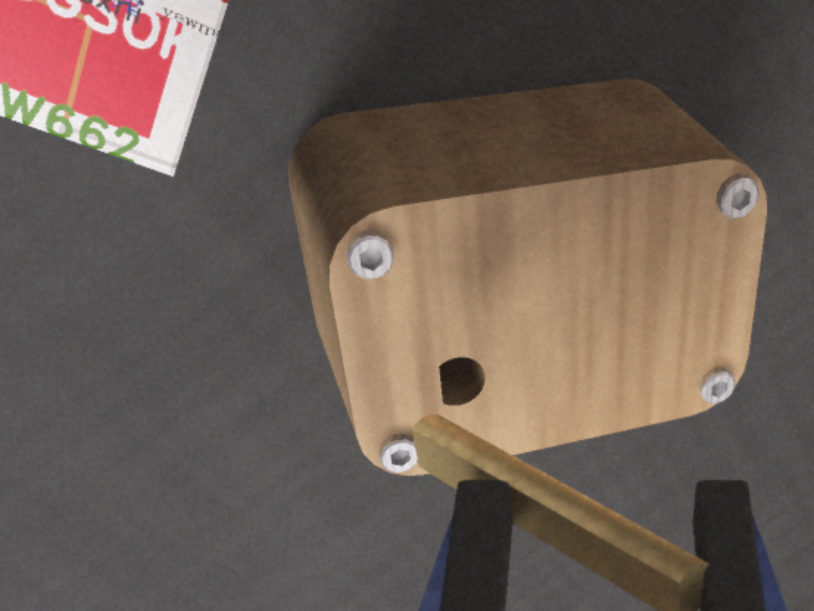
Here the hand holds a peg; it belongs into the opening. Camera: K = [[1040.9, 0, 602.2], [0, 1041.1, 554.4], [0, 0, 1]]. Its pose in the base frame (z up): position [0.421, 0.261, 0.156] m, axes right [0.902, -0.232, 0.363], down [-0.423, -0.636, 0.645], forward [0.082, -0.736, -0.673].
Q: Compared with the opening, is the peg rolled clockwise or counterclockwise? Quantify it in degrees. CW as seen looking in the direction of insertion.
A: 2° counterclockwise
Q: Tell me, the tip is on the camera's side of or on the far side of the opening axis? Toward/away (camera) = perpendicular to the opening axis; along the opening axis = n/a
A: Camera's side
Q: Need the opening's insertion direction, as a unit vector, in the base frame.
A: [0.00, 0.00, -1.00]
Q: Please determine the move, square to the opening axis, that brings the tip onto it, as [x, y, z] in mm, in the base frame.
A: [7.1, -6.4, 0.0]
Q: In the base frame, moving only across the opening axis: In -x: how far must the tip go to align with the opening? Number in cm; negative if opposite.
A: -0.71
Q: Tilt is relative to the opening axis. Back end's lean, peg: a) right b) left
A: a
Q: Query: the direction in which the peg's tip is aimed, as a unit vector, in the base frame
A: [-0.44, 0.06, -0.90]
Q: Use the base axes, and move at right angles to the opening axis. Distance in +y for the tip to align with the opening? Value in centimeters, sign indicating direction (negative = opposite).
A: -0.64
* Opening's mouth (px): [458, 381]
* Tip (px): [427, 440]
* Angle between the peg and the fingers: 48°
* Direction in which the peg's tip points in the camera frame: [-0.73, -0.43, 0.53]
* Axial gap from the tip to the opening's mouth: 1.77 cm
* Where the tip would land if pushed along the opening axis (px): [395, 367]
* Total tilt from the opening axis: 26°
